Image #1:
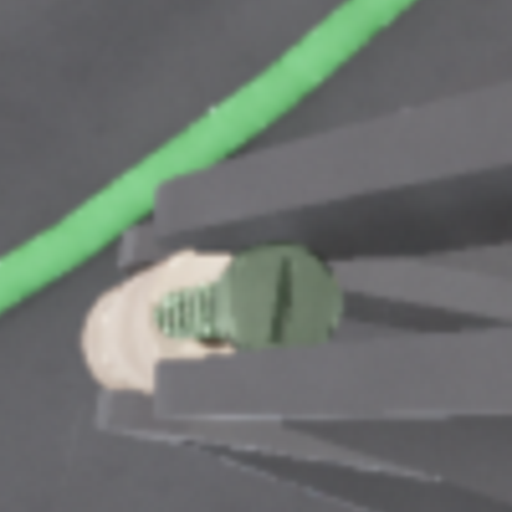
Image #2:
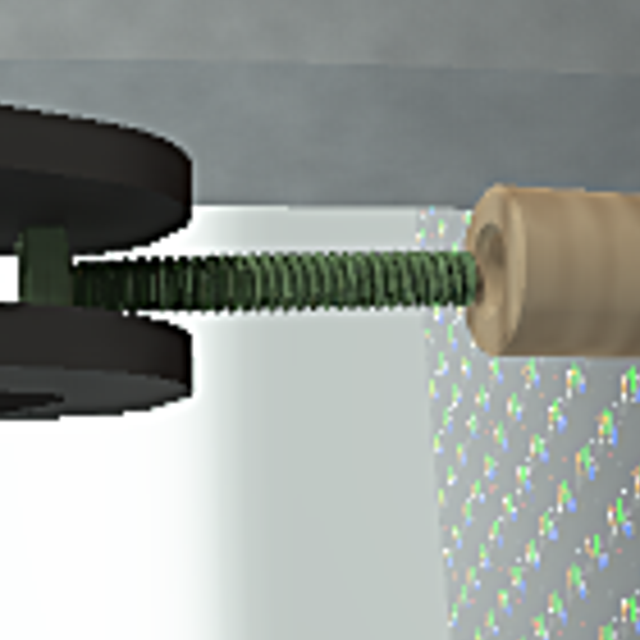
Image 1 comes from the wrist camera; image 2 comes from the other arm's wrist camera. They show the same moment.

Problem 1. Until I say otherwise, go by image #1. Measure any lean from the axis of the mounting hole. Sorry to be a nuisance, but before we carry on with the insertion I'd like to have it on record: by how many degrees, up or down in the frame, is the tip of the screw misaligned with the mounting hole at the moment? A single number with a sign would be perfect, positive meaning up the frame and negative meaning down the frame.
+2.8°

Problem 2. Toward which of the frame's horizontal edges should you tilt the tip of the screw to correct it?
Toward the bottom edge

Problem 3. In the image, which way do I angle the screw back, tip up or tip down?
Tip down

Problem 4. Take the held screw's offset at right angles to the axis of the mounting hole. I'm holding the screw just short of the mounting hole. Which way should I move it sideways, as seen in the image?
Right.

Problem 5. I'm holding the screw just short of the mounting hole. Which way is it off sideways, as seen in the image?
Left.
